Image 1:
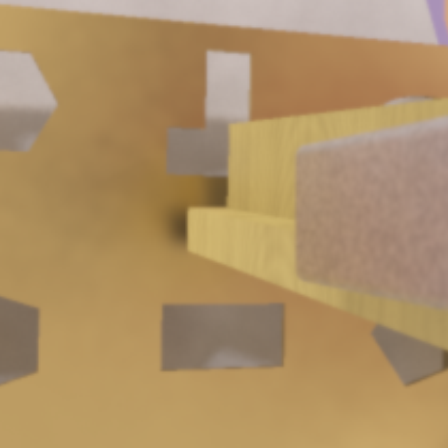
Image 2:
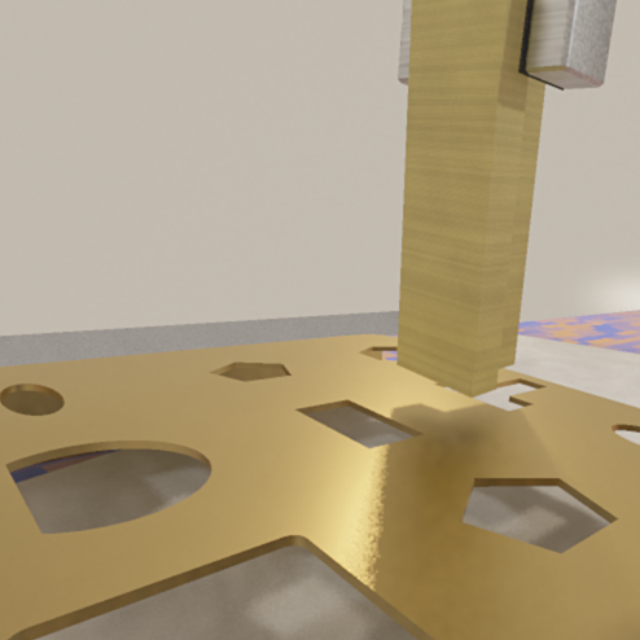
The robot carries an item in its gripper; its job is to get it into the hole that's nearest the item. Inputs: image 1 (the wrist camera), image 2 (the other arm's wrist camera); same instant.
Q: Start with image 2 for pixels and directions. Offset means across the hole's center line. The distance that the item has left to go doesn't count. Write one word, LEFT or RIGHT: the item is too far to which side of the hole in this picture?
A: LEFT
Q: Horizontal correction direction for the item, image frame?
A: right
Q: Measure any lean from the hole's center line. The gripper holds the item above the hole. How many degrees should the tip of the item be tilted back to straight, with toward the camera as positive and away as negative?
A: +6°
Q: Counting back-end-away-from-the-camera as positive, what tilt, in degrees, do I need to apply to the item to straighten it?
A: 6 degrees
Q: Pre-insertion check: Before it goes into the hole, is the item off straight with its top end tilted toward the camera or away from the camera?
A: Its top end is tilted 6° toward the camera.
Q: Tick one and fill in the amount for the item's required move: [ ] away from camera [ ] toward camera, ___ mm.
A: Away from camera, 19 mm
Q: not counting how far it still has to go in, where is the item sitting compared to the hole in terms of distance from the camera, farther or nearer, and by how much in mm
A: nearer, 19 mm
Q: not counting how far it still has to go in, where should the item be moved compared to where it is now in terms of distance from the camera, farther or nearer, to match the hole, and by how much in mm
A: farther, 19 mm
